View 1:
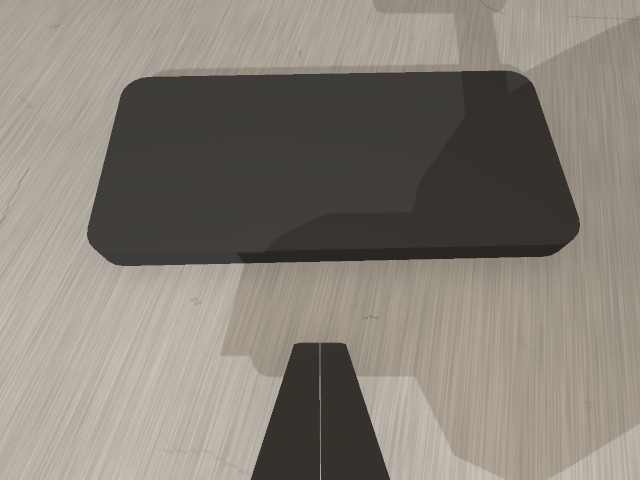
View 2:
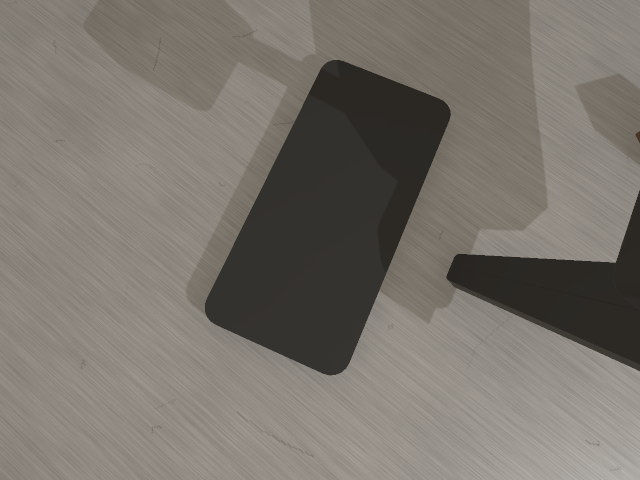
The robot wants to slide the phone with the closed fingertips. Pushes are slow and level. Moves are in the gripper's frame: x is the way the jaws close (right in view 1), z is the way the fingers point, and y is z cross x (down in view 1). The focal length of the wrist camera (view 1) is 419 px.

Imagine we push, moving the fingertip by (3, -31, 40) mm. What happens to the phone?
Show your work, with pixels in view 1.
The push goes from (320, 353) to (327, 198).
In view 1, it goes mostly up.
The center of mass is at (331, 159).
The push's line passes through the center of mass.
Pushing up, through the center of mass, slides it with almost no turn.
Answer: It slides along with almost no turn.
